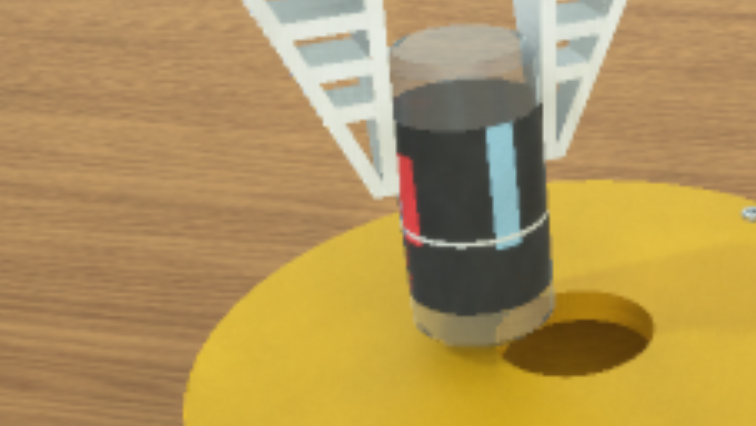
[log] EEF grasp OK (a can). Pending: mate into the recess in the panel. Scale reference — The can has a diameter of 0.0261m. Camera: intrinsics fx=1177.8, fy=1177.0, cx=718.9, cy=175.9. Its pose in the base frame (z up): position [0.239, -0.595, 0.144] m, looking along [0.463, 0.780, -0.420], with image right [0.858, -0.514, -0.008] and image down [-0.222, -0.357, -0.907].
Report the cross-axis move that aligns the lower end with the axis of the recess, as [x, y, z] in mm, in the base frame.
[14.1, -8.9, 0.0]

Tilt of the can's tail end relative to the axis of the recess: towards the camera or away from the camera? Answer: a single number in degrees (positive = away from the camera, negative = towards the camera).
1

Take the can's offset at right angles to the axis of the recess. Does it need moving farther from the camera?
No.

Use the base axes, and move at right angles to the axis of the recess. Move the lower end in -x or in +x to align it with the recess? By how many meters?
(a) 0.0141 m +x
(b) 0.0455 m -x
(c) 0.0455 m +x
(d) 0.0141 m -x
a

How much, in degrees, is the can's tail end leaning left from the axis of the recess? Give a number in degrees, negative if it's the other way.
0

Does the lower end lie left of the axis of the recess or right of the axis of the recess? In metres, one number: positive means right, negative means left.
-0.0163

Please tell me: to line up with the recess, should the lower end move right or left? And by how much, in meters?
Right, 0.0163 m

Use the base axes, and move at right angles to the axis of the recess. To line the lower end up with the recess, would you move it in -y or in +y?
-y

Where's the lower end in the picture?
(485, 316)

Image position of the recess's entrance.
(574, 331)

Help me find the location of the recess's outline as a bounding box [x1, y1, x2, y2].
[494, 290, 654, 377]

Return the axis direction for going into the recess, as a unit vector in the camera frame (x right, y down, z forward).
[0.01, 0.91, 0.42]

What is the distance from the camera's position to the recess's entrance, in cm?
22.6 cm

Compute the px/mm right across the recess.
5.3

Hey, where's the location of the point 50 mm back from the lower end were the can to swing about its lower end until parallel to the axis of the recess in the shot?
(458, 64)

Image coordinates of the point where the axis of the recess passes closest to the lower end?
(573, 317)

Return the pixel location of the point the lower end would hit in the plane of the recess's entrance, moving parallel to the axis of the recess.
(487, 330)
